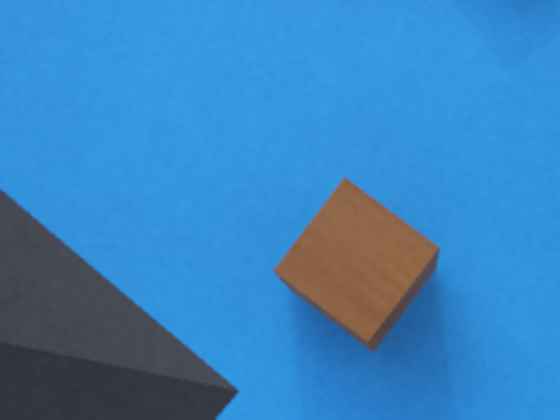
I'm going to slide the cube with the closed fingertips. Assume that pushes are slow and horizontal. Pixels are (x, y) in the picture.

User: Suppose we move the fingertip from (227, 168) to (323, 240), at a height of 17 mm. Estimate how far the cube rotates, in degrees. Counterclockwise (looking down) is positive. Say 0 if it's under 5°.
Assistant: 0
